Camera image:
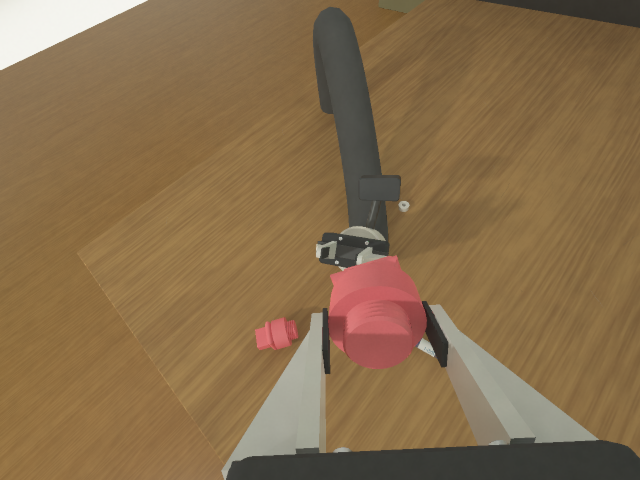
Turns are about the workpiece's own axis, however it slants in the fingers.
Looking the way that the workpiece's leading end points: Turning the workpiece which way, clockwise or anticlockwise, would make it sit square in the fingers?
clockwise
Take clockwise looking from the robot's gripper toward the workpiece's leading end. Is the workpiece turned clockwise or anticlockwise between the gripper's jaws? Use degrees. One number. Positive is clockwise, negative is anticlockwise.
-16
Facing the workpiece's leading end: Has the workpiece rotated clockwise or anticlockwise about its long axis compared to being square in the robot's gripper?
clockwise
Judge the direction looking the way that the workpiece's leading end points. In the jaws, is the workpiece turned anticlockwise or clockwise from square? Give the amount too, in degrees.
anticlockwise, 16 degrees
